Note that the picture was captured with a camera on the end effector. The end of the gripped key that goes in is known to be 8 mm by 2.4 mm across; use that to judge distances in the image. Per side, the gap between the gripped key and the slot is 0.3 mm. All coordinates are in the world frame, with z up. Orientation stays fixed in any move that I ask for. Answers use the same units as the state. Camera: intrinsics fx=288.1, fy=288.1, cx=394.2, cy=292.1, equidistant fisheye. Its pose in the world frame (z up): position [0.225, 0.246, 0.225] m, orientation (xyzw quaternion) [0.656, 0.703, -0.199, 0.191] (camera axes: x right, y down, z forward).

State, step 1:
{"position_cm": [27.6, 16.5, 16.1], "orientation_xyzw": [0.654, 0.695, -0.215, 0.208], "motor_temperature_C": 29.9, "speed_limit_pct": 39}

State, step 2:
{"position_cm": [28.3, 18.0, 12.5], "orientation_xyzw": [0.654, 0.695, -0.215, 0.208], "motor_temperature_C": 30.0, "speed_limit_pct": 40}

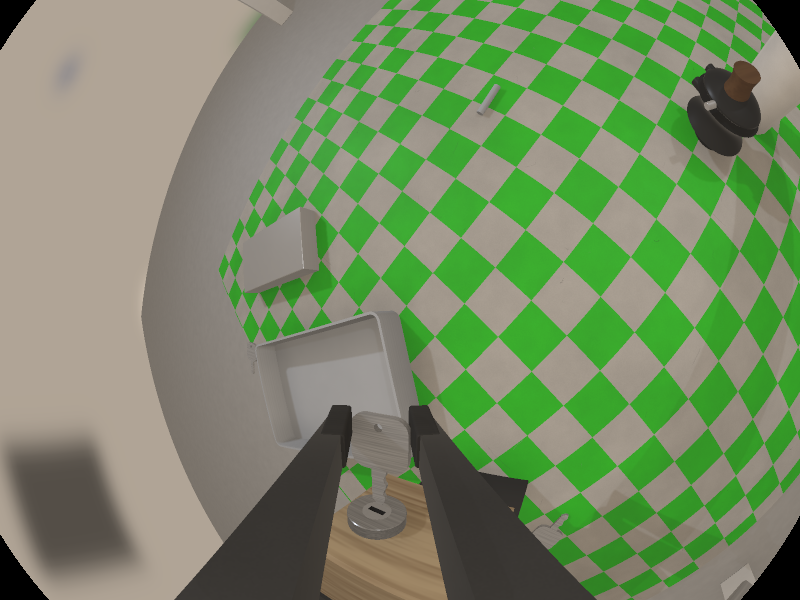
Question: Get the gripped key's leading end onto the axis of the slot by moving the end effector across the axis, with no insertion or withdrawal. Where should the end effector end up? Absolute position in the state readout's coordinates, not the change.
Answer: [28.3, 18.0, 12.9]
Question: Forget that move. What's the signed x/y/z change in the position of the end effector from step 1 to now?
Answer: [0.7, 1.5, -3.6]
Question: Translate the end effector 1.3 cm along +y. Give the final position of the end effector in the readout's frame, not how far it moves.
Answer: [28.3, 19.3, 12.5]
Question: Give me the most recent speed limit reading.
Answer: 40%
